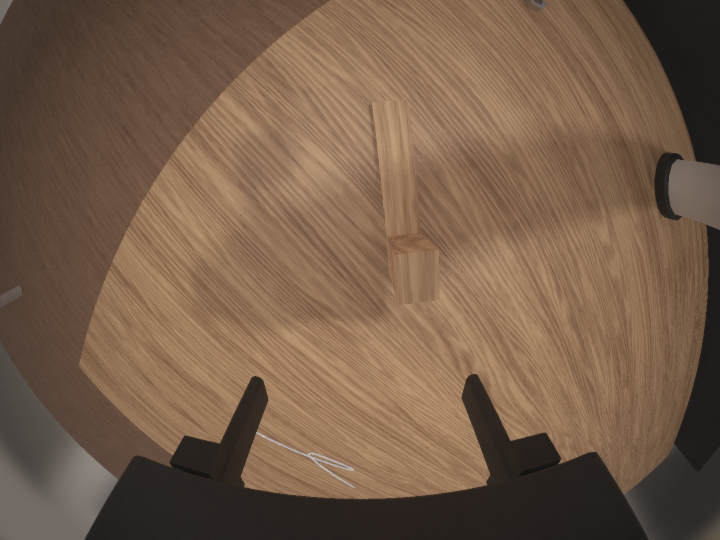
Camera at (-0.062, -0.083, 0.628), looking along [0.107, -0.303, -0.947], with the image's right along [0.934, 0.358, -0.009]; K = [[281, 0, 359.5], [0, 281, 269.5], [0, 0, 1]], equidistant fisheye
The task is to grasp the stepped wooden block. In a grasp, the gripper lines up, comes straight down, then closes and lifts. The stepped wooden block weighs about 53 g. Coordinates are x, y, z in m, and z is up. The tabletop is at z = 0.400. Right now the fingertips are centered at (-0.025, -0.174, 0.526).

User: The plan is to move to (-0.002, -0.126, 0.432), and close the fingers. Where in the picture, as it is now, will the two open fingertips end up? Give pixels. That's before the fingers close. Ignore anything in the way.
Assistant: (348, 265) and (478, 263)

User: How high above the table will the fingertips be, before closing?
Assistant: 0.032 m

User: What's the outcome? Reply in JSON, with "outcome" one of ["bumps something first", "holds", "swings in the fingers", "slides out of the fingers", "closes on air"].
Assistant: {"outcome": "holds"}

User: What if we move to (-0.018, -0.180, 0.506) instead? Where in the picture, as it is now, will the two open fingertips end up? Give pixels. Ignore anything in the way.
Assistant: (286, 377) and (458, 375)

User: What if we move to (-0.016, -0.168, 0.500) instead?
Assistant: (296, 357) and (468, 353)

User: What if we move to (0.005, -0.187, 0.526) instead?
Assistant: (314, 422) and (491, 412)

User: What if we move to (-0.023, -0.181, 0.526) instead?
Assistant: (268, 400) and (460, 398)

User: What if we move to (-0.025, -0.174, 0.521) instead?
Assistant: (268, 384) and (460, 382)

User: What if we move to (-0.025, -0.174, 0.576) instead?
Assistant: (234, 471) and (496, 468)

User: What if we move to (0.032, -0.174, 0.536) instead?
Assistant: (371, 435) and (543, 412)

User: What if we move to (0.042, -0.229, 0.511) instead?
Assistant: (353, 453) and (488, 441)
